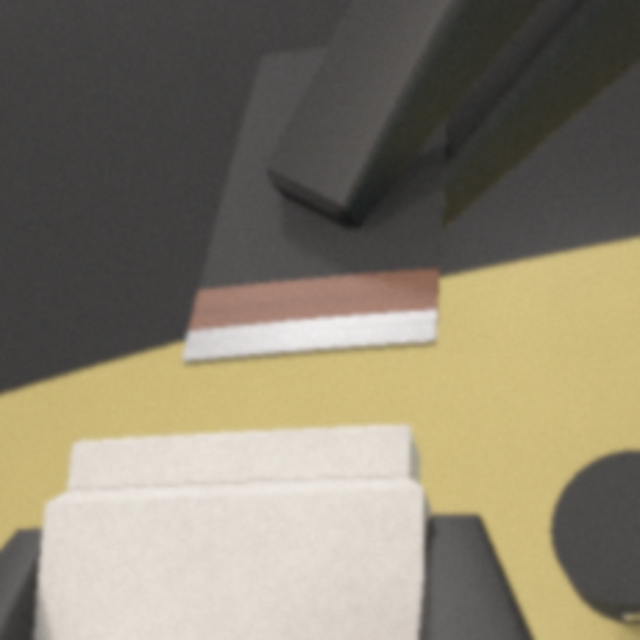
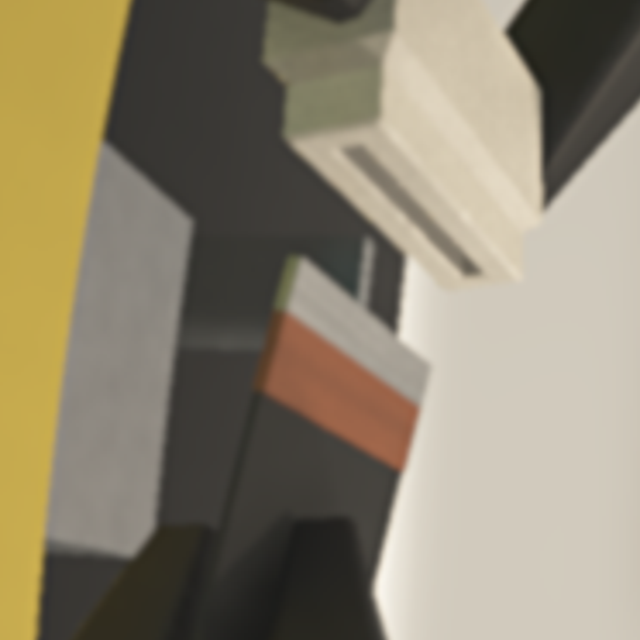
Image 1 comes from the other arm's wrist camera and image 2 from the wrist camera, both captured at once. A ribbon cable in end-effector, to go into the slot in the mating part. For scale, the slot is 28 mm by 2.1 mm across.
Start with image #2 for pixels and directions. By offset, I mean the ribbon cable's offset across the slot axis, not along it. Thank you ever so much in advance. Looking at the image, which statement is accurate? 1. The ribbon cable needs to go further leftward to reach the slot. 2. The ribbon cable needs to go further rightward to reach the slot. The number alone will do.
2
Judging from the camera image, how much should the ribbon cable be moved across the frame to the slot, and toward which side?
3.9 mm toward the right
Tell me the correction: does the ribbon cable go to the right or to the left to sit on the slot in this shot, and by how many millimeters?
To the right, 3.9 millimeters
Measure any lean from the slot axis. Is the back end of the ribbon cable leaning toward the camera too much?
No
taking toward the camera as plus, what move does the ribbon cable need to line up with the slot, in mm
-4.0 mm
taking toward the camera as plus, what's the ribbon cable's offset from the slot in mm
+4.0 mm
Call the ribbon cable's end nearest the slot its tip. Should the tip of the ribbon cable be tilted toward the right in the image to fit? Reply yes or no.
no
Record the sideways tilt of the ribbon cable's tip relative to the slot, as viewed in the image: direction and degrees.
Right, 13.6°
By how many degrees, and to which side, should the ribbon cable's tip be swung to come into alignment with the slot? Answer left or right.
13.6 degrees, left
